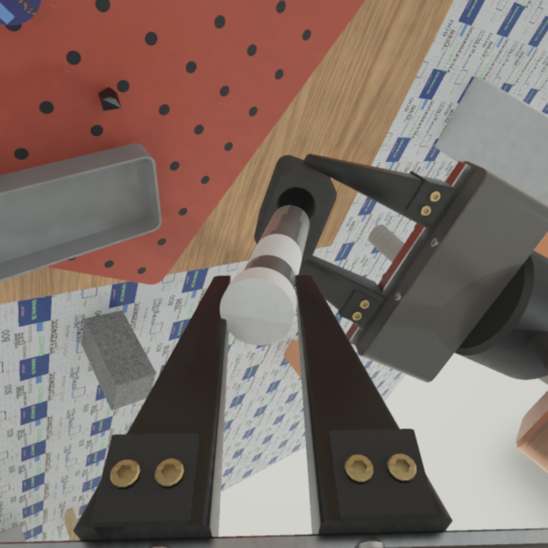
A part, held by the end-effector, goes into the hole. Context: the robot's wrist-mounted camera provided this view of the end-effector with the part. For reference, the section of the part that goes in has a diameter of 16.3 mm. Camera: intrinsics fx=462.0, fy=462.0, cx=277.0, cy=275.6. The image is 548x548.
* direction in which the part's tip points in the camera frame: [0.13, -0.38, 0.91]
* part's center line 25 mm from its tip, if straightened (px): (290, 242)
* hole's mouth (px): (296, 206)
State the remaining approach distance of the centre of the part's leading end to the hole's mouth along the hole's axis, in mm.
Can't tell exactly from nearly end-on: probably 16 to 38 mm. A side view would help.
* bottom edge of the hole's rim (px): (295, 224)
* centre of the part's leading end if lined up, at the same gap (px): (296, 217)
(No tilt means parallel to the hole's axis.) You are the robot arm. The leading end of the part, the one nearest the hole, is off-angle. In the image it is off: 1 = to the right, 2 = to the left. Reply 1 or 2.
1
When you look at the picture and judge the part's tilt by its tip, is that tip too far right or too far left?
The tip is too far right.
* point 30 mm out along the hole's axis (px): (297, 225)
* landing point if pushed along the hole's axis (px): (290, 211)
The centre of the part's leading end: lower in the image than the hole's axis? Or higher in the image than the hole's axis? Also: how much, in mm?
2 mm lower
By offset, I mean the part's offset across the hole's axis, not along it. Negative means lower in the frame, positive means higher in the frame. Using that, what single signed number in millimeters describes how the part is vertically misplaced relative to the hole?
-2 mm
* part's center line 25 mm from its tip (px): (283, 242)
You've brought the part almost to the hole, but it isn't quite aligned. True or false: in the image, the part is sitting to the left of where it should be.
True
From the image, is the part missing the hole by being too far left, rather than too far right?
Yes
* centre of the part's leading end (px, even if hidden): (290, 223)
